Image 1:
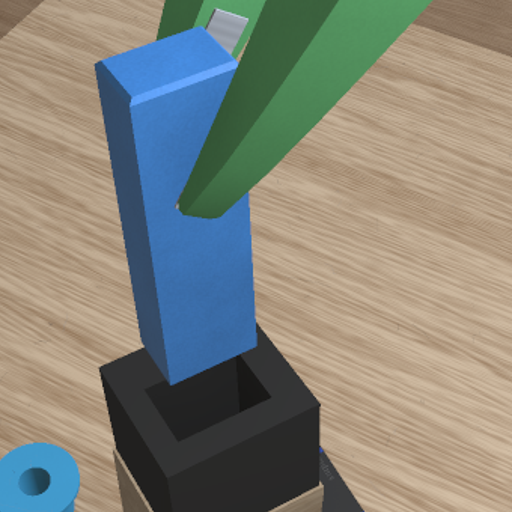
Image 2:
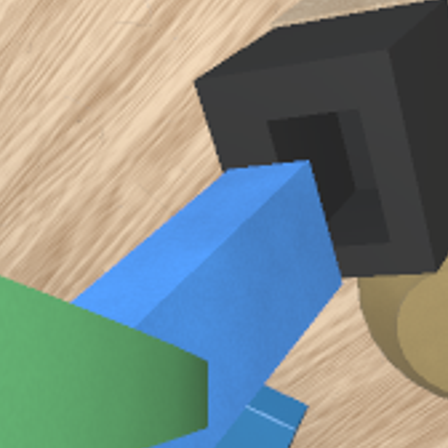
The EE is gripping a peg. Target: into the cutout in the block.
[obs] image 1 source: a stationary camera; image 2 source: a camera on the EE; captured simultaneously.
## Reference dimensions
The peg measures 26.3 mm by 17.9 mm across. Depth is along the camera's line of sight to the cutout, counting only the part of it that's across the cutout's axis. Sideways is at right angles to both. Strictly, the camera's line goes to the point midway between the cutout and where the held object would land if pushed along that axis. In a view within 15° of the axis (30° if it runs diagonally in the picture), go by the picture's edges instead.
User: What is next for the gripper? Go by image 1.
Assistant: It's lined up and straight, so slide it straight in.

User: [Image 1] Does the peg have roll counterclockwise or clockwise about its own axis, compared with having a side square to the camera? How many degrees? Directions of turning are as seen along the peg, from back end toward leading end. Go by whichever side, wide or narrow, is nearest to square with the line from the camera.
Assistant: 23° counterclockwise

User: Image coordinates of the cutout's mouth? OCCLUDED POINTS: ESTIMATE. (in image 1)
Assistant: (207, 393)

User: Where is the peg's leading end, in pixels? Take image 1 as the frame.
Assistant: (199, 346)

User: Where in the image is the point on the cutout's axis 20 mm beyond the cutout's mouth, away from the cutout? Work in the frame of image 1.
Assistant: (202, 347)

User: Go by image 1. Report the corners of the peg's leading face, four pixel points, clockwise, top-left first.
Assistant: (147, 345), (223, 312), (251, 347), (173, 383)

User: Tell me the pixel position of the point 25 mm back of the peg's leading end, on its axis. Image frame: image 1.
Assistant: (192, 283)

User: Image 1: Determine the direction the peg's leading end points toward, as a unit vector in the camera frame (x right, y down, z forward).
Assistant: [0.04, 0.69, 0.72]

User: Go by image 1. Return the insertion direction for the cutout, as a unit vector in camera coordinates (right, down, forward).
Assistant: [0.04, 0.69, 0.72]

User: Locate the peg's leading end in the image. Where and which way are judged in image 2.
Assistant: (288, 225)

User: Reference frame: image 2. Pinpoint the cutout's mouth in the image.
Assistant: (329, 182)

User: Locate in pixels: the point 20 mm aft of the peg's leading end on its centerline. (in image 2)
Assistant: (244, 270)

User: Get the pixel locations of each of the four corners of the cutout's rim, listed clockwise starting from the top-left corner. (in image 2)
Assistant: (266, 120), (358, 108), (390, 242), (303, 249)

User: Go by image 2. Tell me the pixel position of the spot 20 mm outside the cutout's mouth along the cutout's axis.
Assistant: (291, 221)

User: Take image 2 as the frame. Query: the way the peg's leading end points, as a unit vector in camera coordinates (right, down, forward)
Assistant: [0.36, -0.55, 0.75]

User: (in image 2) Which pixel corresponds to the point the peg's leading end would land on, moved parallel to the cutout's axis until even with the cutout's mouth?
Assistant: (326, 185)

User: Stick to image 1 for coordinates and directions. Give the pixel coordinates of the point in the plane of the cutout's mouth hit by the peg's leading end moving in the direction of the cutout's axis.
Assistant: (204, 392)
